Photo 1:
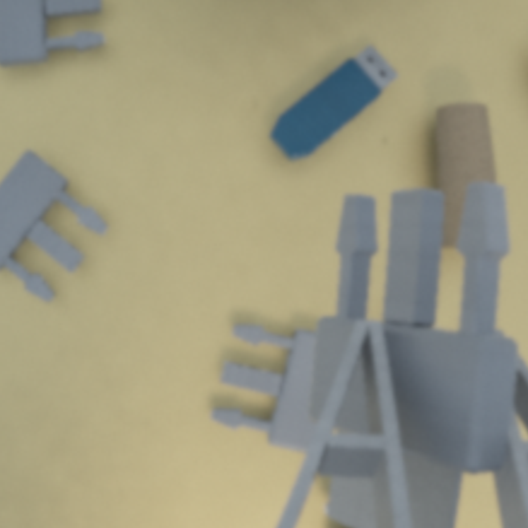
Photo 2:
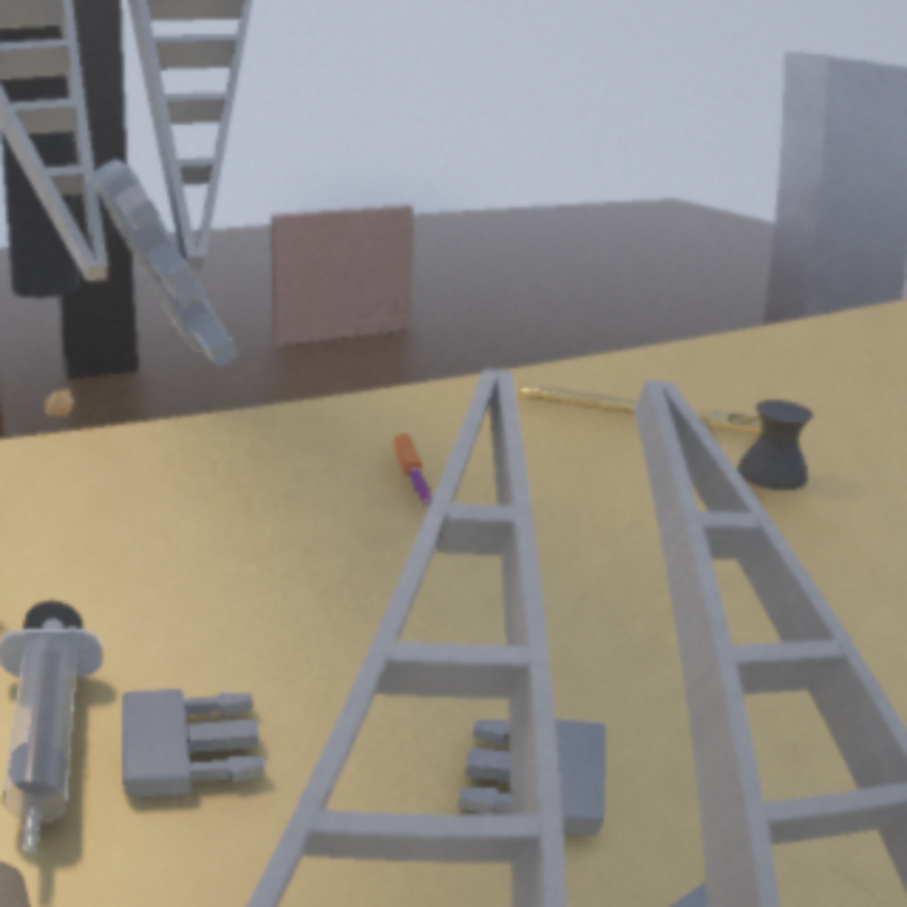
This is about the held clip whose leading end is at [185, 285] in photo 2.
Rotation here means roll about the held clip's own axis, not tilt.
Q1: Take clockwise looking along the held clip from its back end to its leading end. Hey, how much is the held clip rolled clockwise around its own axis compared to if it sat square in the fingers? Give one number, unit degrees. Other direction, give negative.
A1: +26.8
